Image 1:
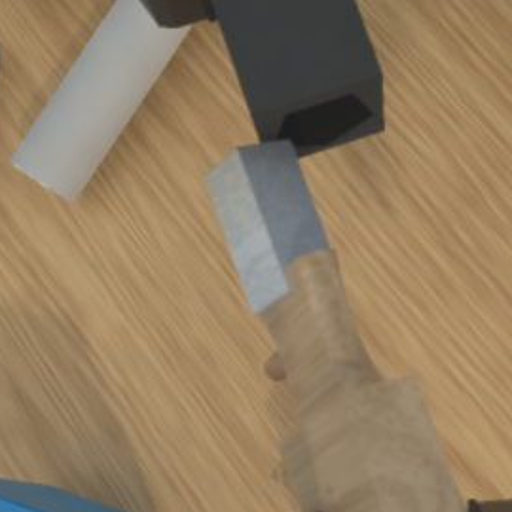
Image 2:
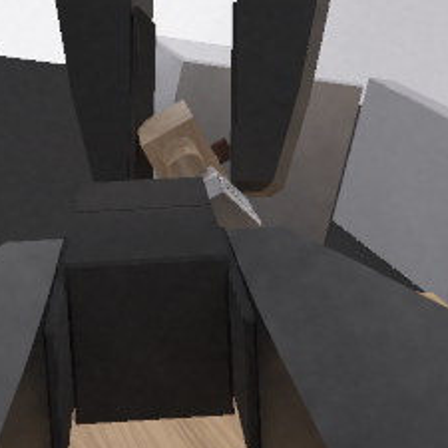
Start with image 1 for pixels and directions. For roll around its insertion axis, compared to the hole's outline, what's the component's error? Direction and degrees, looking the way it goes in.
Clockwise 26°
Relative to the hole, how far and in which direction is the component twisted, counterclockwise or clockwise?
It's twisted 26° clockwise.
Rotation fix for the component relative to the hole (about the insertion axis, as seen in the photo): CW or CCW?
CCW
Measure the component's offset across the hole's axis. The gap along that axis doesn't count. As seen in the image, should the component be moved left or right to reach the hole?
Right
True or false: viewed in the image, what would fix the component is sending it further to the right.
True
